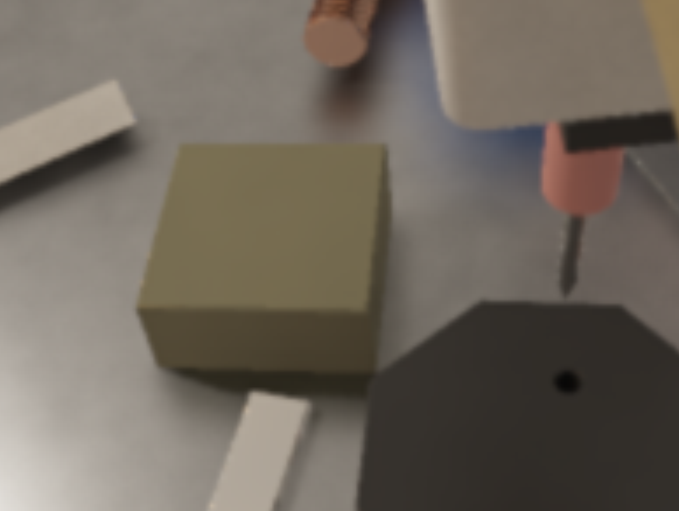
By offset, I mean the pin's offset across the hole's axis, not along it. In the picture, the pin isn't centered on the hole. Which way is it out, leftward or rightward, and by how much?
Leftward, 2.2 mm

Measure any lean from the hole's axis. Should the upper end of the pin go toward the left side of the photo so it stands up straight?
Yes

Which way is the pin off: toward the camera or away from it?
Toward the camera, 3.2 mm.

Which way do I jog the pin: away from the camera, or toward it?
away

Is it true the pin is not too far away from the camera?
Yes
